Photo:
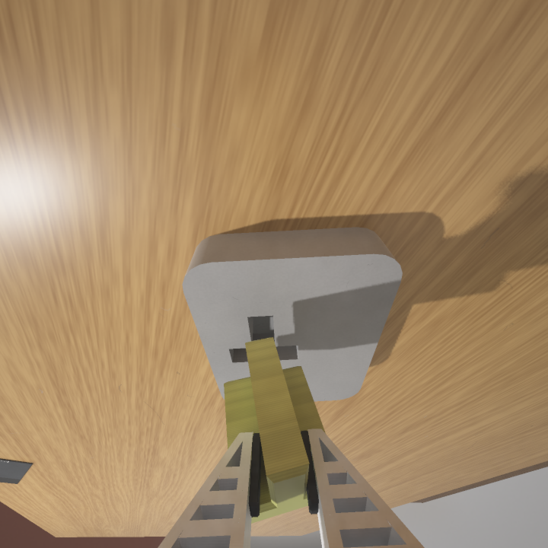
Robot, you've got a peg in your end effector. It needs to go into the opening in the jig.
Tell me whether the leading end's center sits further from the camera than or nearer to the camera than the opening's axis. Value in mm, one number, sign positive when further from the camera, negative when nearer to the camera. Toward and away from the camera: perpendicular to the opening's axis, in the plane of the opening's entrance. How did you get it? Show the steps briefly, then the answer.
Leading end at (261, 364), opening at (262, 340)
Gap along the axis ≈ 12.7 mm
Pushed straight in, it lands at (262, 335)
Its miss has a component of 5.6 px nearer to the camera
Scale that way ≈ 1.6 px/mm
Offset = 5.6 / 1.6 = 3.5 mm
Answer: -3.5
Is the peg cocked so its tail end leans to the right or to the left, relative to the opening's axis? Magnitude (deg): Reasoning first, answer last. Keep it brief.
Leading end at (261, 364)
30 mm back along its center line: (283, 463)
If it were straight, that would be at (261, 469)
The difference has a component of 21.5 px to the right
At about 3.95 px/mm, that's 21.5 / 3.95 = 5.4 mm
Its tail end leans asin(5.4 / 30) = 10° that way, so its leading end points to the left
Answer: Right, 10°
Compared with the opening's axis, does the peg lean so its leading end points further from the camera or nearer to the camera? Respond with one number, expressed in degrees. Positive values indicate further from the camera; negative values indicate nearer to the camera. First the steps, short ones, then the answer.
If it were straight, the peg would be seen about 58° from end-on
It's seen about 54° from end-on
Its tail end leans 58 - 54 = 4° nearer to the camera, so its leading end points further from the camera
Answer: +4
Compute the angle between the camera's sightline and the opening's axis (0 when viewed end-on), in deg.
53°
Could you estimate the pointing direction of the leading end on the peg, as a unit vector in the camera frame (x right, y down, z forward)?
[-0.22, -0.57, 0.79]
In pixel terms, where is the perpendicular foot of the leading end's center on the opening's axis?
(262, 369)
